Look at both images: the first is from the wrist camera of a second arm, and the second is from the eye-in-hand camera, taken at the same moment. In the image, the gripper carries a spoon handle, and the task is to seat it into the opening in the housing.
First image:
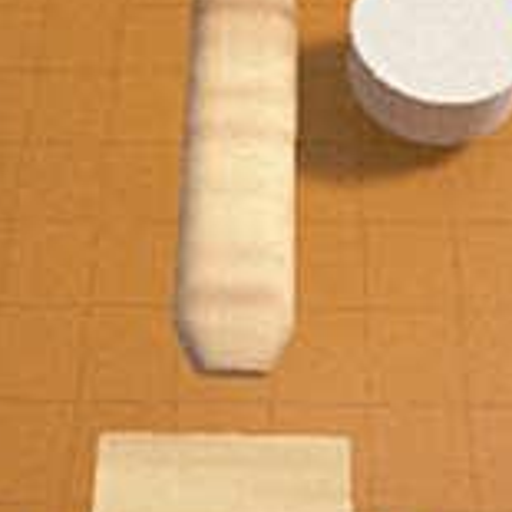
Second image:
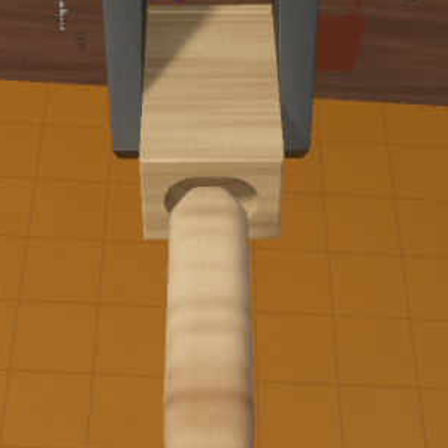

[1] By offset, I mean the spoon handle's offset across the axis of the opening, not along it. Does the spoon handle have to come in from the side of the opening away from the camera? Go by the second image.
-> No

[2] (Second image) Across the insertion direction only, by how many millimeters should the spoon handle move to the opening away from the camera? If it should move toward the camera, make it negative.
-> +6.4 mm

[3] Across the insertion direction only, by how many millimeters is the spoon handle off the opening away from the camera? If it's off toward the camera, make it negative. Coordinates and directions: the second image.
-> -6.4 mm
